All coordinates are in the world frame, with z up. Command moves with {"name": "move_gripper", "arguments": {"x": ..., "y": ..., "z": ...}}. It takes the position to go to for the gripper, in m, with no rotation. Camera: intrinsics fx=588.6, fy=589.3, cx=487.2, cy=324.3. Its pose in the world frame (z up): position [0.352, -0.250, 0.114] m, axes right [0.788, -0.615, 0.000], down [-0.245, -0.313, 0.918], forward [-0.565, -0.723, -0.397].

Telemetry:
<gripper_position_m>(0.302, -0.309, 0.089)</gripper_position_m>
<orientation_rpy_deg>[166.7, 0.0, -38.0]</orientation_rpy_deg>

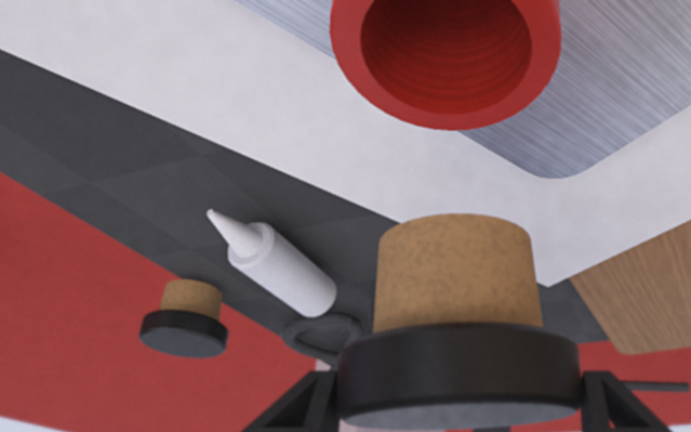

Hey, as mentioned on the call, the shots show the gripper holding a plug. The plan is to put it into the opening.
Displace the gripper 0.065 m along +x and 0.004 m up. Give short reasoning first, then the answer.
Now at (0.302, -0.309, 0.089)
Move by (0.065, 0.000, 0.004)
x: 0.302 + 0.065 = 0.367
y: -0.309 + 0.000 = -0.309
z: 0.089 + 0.004 = 0.093
Final answer: {"name": "move_gripper", "arguments": {"x": 0.367, "y": -0.309, "z": 0.093}}

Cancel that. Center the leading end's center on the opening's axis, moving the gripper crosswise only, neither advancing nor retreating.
{"name": "move_gripper", "arguments": {"x": 0.309, "y": -0.298, "z": 0.089}}
